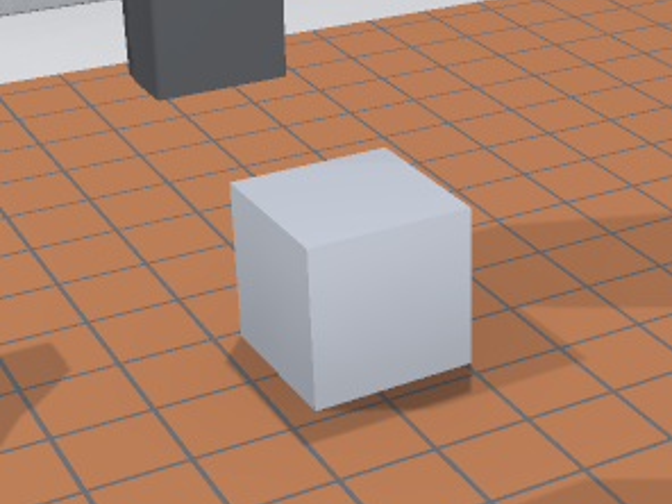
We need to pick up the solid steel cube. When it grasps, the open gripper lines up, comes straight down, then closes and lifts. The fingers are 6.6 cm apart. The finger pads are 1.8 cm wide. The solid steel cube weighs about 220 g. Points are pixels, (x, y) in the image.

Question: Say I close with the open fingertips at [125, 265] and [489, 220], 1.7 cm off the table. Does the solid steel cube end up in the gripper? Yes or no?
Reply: Yes
